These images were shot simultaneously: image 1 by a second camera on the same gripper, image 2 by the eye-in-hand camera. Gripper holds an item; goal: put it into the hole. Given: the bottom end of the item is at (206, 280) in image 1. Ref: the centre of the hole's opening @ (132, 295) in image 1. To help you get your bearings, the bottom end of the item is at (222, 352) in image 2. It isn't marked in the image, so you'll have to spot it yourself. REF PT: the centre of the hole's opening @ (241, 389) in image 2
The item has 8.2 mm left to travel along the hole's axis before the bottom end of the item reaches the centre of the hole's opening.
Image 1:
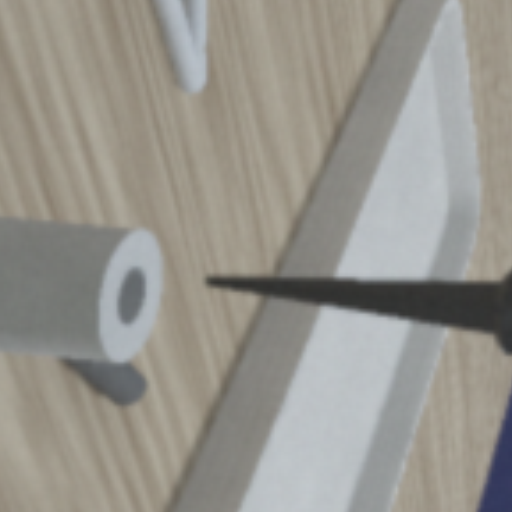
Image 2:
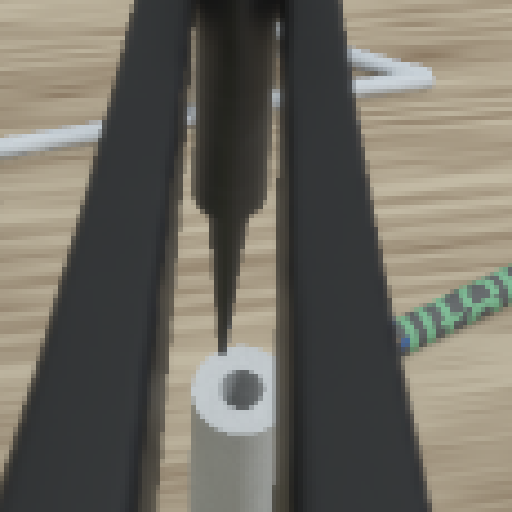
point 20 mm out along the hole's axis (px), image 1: (320, 313)
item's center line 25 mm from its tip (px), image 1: (442, 302)
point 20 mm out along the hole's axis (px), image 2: (247, 297)
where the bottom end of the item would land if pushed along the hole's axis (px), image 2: (220, 388)
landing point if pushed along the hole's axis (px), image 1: (127, 273)
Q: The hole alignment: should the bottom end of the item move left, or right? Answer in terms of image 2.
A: right
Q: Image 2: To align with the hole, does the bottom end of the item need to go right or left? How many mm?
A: right, 3.0 mm
